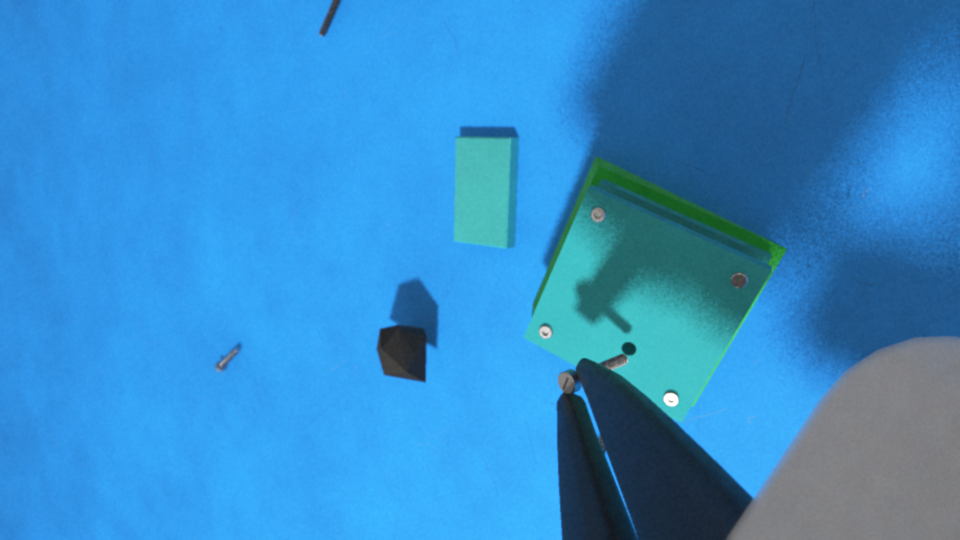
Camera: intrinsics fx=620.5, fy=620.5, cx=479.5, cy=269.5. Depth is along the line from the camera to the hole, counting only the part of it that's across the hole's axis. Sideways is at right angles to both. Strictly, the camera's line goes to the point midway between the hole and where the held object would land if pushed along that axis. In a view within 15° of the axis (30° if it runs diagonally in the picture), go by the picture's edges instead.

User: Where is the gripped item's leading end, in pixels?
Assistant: (623, 358)
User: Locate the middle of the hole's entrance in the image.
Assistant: (628, 348)
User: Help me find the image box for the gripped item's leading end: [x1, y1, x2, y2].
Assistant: [619, 353, 628, 364]
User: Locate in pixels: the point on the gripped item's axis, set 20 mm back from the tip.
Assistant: (571, 380)
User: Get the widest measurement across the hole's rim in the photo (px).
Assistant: 15 px
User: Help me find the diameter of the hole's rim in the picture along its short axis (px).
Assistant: 13 px
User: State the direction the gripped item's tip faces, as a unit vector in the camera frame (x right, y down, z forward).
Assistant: [0.77, -0.18, 0.61]
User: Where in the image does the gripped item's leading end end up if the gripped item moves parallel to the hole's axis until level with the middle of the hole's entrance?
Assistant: (630, 345)
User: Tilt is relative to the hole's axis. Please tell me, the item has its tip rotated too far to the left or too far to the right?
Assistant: Too far to the right.
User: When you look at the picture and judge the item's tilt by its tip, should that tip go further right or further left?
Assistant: The tip should go further left.
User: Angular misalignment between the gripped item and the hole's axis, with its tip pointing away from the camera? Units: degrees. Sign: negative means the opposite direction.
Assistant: -11
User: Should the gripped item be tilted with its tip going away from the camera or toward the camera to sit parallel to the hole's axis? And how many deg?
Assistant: away, 11°
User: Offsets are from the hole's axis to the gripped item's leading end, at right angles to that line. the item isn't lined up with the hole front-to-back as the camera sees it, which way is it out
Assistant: forward, toward the camera
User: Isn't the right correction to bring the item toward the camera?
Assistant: No
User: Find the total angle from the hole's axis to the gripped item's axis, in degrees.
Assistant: 27°
